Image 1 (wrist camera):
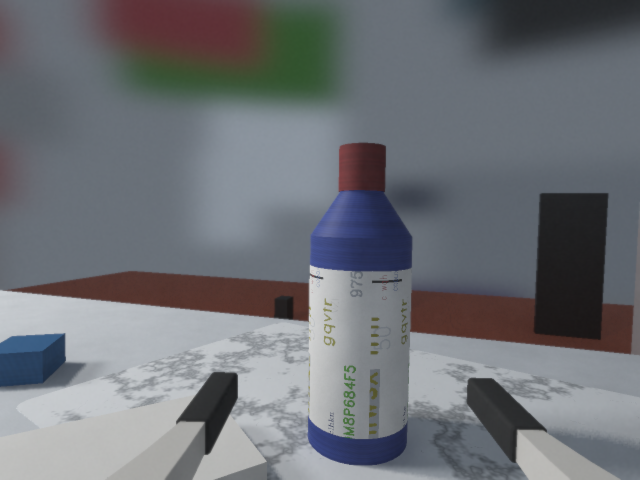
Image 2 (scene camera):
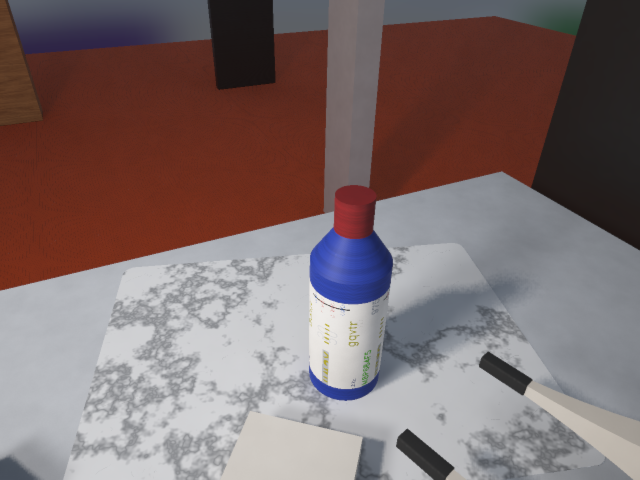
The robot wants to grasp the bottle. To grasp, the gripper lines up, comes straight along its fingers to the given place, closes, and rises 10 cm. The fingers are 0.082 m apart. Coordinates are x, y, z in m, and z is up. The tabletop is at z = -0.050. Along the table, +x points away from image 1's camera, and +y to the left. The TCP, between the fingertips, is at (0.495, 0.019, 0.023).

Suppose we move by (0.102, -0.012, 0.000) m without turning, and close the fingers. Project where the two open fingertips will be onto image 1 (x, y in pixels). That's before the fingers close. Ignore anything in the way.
(291, 316) and (424, 319)

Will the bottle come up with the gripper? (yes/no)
yes
